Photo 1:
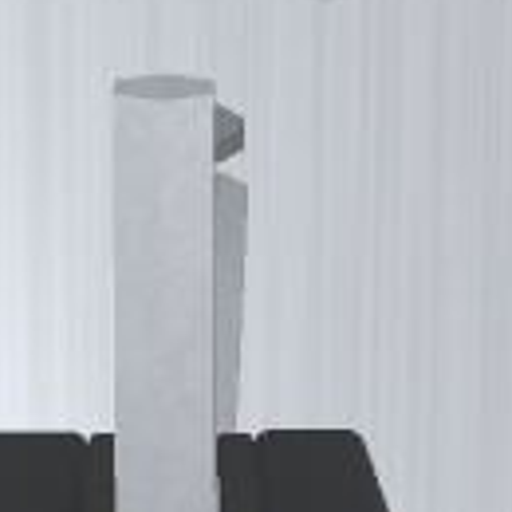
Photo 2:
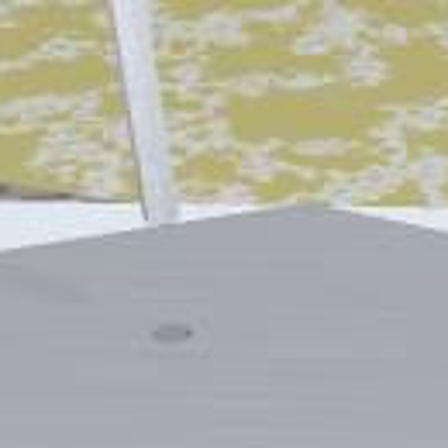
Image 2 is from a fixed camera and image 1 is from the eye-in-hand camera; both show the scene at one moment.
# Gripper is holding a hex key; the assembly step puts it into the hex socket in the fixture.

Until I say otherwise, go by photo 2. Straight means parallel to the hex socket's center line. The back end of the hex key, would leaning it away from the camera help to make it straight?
Yes
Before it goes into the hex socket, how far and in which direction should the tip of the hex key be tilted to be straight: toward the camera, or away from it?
2° toward the camera
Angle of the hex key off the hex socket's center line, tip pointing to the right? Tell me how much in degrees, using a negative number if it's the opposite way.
4
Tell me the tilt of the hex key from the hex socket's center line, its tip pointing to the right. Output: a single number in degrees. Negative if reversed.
4
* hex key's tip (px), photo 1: [221, 198]
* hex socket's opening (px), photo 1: [217, 133]
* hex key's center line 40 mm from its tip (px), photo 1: [201, 417]
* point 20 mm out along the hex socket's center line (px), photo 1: [223, 229]
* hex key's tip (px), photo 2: [161, 218]
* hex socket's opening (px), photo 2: [170, 333]
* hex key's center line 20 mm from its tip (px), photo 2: [134, 52]
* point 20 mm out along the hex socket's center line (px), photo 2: [156, 166]
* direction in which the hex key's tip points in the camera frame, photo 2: [0.14, 0.90, 0.42]
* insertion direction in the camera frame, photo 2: [0.07, 0.92, 0.39]
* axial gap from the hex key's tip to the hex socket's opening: 13.8 mm
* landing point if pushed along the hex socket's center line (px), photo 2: [171, 333]
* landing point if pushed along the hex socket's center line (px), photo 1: [217, 134]
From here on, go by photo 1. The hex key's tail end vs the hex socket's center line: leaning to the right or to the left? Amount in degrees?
left, 3°
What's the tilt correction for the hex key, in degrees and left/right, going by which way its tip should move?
3° left
